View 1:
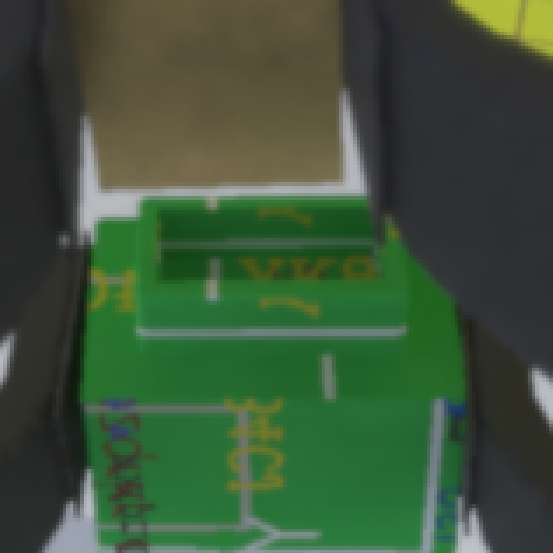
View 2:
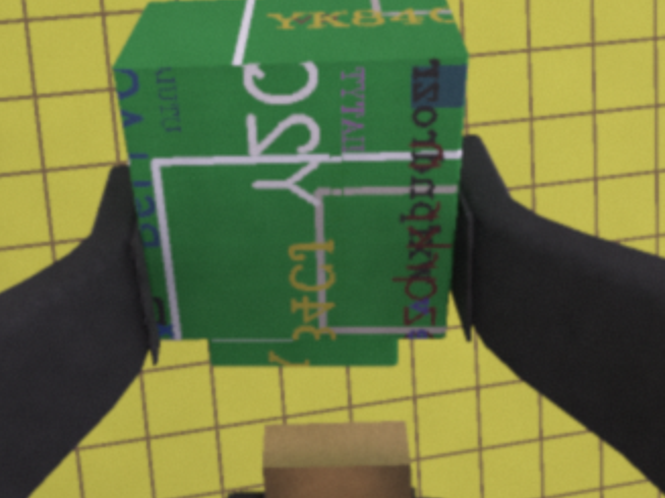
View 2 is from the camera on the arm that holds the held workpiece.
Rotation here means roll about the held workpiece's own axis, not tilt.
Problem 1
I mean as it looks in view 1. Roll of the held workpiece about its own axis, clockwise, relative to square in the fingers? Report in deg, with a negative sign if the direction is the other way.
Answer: -4
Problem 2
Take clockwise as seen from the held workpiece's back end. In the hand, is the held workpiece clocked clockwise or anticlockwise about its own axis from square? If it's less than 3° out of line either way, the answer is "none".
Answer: Clockwise
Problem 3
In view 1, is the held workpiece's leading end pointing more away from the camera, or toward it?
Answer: Toward
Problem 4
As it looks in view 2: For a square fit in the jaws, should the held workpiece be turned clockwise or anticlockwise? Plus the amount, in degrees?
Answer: Anticlockwise, 4°
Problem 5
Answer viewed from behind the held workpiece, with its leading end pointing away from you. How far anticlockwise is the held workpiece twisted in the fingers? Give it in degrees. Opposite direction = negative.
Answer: -4
